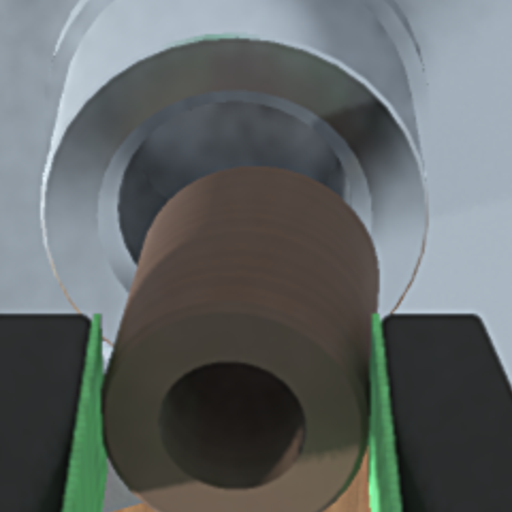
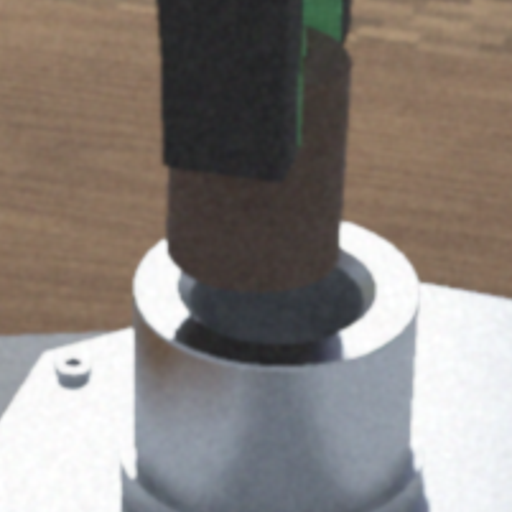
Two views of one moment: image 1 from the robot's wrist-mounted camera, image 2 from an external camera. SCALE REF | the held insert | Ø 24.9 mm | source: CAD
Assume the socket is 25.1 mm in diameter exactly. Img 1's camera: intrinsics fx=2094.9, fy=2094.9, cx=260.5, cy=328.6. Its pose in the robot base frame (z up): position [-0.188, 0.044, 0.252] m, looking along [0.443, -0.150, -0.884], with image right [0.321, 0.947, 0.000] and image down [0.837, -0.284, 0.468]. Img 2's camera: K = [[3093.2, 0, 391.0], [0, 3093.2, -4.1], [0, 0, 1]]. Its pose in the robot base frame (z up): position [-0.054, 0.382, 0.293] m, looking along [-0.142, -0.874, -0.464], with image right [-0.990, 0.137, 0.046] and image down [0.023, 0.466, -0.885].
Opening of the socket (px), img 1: [234, 218]
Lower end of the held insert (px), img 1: [259, 276]
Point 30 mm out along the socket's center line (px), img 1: [231, 354]
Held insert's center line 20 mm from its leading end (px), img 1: [242, 369]
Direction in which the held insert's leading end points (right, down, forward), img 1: [0.08, -0.47, 0.88]
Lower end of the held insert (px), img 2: [252, 250]
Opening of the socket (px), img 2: [277, 286]
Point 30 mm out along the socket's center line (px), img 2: [283, 105]
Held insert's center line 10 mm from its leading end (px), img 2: [255, 186]
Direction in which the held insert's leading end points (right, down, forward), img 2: [-0.06, 0.92, 0.39]
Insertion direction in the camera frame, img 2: [-0.05, 0.88, 0.46]
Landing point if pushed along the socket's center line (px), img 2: [251, 293]
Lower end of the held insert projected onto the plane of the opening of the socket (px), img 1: [259, 246]

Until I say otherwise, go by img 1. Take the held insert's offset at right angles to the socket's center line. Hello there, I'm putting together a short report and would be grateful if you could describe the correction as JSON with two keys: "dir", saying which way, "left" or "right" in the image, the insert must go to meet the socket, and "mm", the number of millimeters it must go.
{"dir": "left", "mm": 2.7}

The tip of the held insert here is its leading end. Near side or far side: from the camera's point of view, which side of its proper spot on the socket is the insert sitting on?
Far side

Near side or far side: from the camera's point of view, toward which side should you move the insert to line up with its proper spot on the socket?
Near side
